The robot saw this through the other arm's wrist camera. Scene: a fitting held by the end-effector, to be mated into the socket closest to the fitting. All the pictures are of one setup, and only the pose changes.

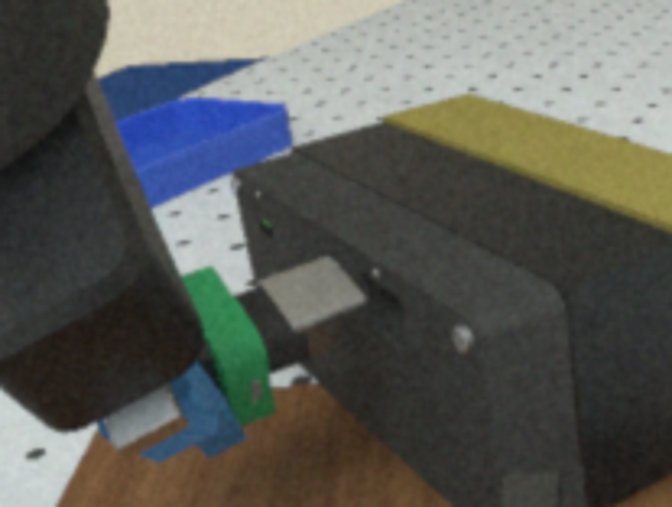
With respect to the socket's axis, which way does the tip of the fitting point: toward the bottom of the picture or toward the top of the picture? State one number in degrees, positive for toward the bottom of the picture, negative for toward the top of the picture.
-1.0
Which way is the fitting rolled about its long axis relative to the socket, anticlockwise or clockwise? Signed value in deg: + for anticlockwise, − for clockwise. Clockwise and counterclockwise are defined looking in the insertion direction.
-15.3
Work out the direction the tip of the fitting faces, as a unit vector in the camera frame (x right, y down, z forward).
[0.80, -0.32, 0.52]

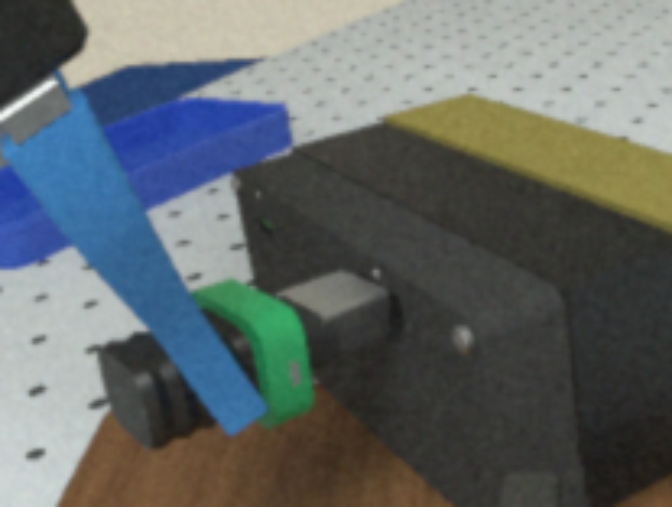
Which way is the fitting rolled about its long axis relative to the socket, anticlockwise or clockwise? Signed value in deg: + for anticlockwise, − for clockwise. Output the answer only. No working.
-0.1
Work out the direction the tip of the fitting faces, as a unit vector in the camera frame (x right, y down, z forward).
[0.68, -0.28, 0.68]
